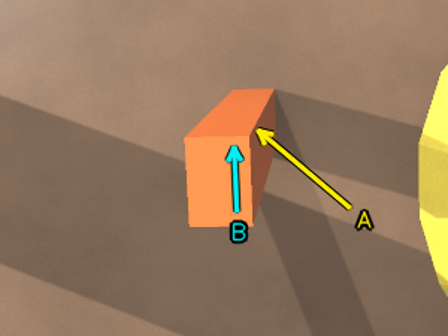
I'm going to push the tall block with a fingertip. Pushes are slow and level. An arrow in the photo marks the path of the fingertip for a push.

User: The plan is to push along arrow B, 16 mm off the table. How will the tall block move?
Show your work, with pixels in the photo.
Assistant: The push goes from [236, 210] to [234, 147].
In the photo, it goes mostly up.
The center of mass is at [241, 143]. Projected to the push's height, it's at [251, 125].
The push's line passes left of the center of mass.
Pushing up, left of the center of mass, turns it clockwise.
Answer: It slides, and turns clockwise by about 10° (seen from above).
